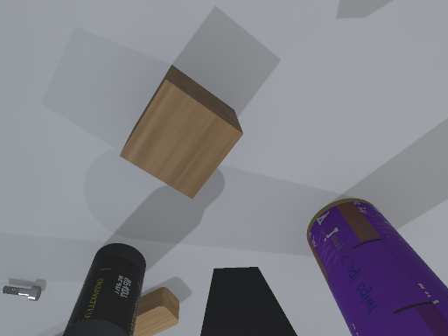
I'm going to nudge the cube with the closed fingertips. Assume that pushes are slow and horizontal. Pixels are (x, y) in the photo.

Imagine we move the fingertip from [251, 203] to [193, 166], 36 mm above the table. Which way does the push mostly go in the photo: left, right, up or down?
left

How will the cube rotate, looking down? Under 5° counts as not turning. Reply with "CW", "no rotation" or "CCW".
CW
